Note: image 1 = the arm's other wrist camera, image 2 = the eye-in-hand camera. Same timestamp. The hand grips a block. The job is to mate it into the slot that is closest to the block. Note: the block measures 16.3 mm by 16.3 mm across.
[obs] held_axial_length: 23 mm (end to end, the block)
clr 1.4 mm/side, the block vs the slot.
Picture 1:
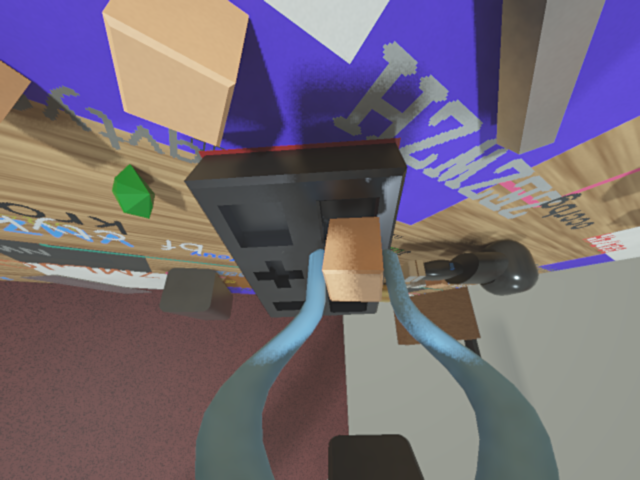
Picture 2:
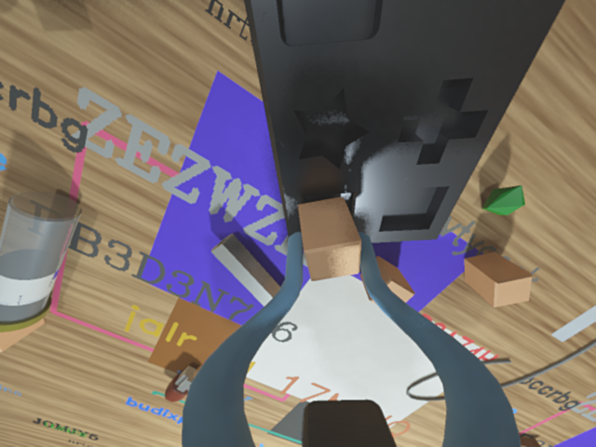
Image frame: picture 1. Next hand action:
Swing the block's rear end 6° right, pivoting on its leading end. Roll it 4° clockwise, as seen from its rear end. Shift the block 2 mm left and 3 mm towards the camera. Then slide it straight in.

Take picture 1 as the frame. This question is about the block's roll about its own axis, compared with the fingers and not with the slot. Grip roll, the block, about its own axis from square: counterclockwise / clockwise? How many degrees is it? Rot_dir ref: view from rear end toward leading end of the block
Counterclockwise, 8°
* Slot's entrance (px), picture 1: [347, 222]
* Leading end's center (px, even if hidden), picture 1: [355, 233]
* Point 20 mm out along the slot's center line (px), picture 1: [351, 267]
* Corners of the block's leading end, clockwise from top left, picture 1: [332, 219], [376, 217], [376, 247], [337, 247]
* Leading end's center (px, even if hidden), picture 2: [322, 216]
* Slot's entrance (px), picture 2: [328, 215]
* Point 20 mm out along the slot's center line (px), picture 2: [332, 253]
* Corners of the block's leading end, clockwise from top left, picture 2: [300, 204], [340, 197], [341, 226], [306, 233]
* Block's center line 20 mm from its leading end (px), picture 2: [332, 257]
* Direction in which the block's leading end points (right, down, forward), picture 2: [-0.11, -0.68, 0.72]
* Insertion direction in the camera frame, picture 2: [0.00, -0.68, 0.73]
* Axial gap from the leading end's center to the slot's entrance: 3 mm
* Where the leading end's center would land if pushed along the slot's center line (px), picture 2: [321, 210]
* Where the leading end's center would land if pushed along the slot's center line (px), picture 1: [354, 227]
